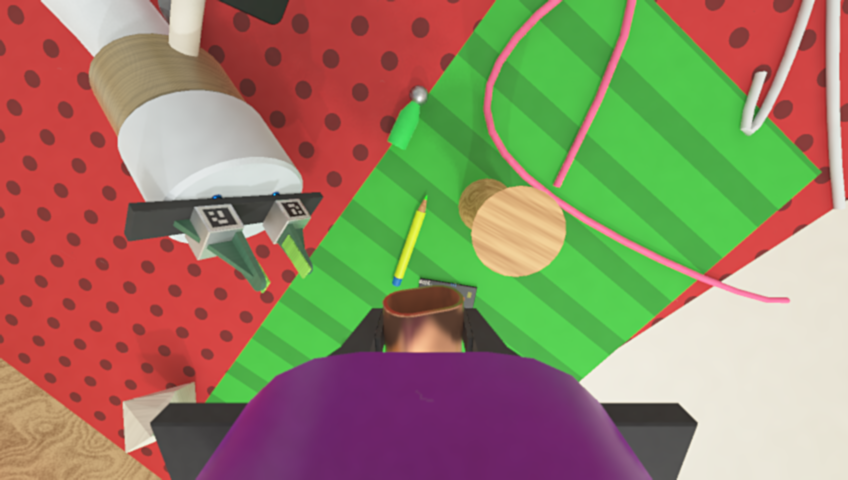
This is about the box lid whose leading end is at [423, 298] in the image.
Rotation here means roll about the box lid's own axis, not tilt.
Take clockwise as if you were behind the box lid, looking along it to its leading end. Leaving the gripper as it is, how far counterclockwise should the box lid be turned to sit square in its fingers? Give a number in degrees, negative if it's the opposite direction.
19

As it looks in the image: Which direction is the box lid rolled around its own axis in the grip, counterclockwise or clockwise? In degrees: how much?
counterclockwise, 19 degrees

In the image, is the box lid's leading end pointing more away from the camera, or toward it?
toward
